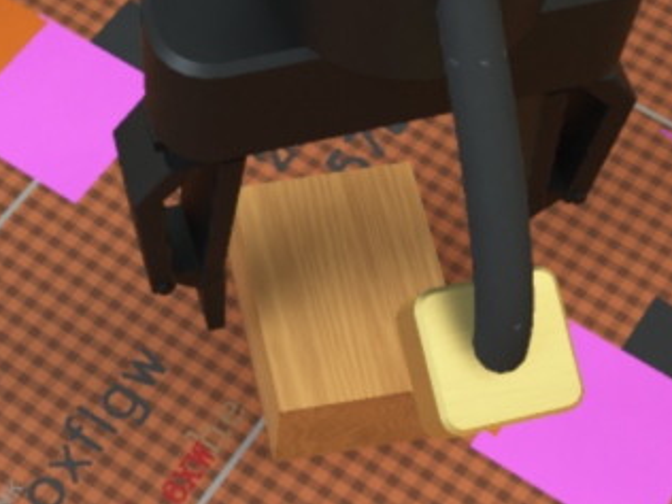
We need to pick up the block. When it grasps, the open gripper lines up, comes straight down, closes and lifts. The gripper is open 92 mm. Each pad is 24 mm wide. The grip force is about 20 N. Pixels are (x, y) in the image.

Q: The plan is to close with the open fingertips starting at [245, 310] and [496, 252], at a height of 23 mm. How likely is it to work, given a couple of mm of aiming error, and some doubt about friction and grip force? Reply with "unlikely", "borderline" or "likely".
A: borderline
